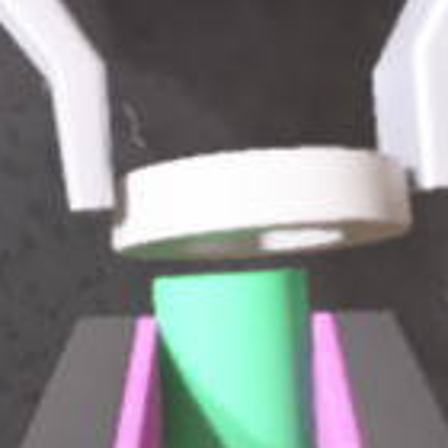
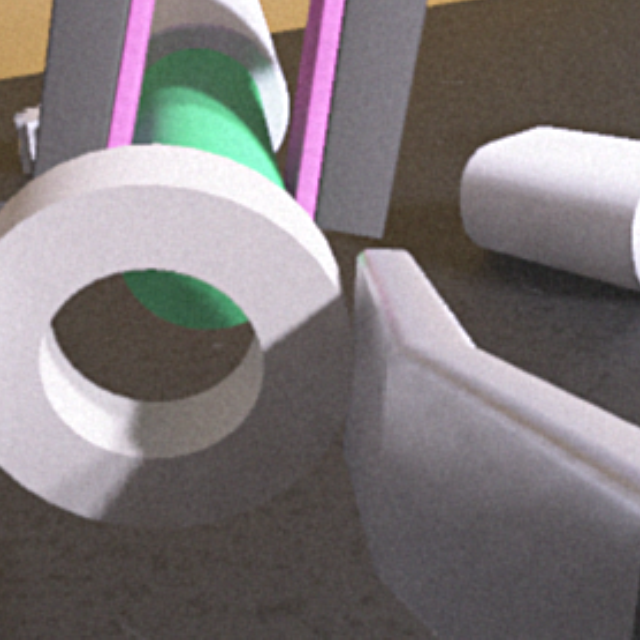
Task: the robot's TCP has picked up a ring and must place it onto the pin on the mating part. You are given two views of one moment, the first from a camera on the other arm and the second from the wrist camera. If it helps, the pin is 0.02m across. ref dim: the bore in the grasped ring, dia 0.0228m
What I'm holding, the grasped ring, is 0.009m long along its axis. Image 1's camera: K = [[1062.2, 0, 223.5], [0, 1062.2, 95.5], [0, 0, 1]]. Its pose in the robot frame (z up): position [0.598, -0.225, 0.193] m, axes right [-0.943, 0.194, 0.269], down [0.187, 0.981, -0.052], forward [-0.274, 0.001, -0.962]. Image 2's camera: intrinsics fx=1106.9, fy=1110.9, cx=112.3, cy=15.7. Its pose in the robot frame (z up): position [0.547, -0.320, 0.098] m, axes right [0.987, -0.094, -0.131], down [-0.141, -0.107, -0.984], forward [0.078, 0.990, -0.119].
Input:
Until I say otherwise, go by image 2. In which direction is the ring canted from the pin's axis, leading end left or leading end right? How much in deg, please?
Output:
0°
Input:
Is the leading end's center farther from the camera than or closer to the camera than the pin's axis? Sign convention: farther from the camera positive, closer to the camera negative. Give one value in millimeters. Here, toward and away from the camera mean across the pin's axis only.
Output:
+6.0
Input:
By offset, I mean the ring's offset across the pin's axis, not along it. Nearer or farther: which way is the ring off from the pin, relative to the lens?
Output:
Farther
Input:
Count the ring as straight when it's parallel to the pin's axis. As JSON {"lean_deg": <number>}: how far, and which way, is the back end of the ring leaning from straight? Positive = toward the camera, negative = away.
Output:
{"lean_deg": -5}
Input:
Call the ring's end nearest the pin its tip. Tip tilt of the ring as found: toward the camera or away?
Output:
As found, the tip is tilted 5° toward the camera.
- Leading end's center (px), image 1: x=263, y=242
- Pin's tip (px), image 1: x=229, y=274
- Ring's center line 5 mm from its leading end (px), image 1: x=260, y=206
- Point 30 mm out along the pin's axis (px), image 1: x=214, y=53
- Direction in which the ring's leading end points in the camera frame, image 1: [0.08, 0.97, -0.24]
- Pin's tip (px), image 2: x=206, y=248
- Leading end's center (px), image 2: x=152, y=315
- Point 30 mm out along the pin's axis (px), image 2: x=216, y=404
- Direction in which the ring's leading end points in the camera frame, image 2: [0.06, -0.32, 0.94]
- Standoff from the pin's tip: 4.0 mm
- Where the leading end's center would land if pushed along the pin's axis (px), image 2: x=153, y=297
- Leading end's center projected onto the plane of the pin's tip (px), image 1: x=265, y=271
